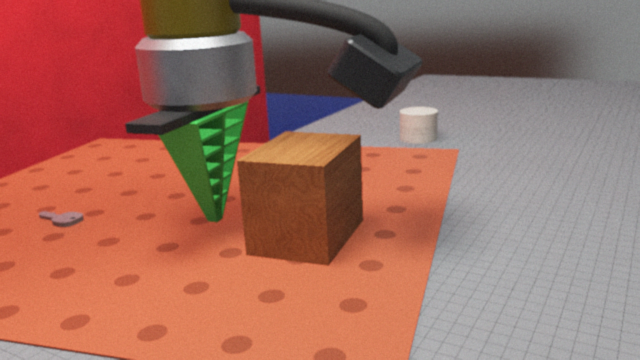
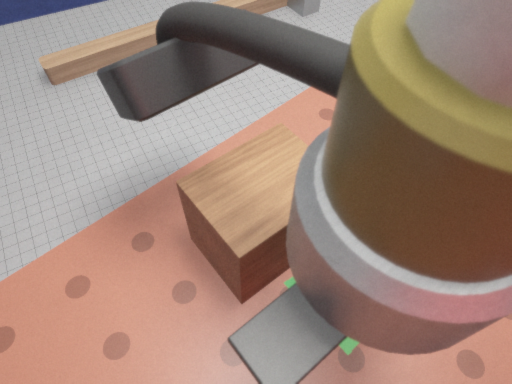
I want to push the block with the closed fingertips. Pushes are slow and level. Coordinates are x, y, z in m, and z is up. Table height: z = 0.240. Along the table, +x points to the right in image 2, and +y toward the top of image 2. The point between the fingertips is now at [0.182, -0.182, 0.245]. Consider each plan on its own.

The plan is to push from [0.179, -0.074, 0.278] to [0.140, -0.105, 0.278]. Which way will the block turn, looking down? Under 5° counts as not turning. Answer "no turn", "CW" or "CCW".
CCW

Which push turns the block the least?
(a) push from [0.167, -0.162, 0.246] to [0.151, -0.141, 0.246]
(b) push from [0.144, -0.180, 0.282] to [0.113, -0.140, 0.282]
(a)

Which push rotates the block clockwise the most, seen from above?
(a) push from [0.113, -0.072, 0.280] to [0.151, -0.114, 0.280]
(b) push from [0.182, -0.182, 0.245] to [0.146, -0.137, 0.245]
(a)

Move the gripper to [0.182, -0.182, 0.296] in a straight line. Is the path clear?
Yes.
